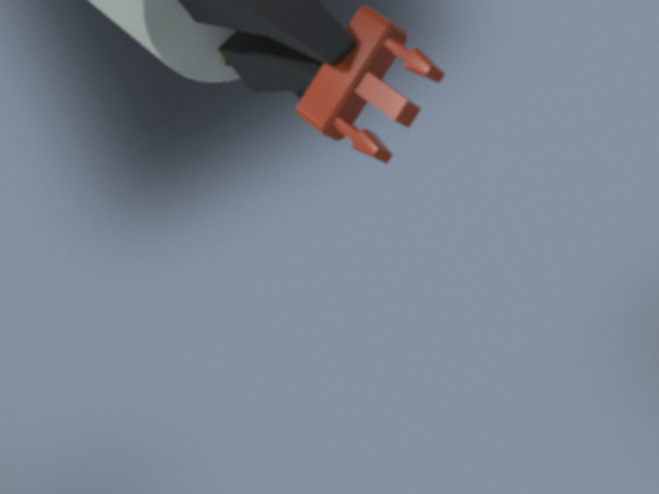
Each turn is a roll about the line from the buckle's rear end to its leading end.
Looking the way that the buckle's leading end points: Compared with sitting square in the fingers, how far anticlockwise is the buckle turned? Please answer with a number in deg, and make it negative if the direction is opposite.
-19
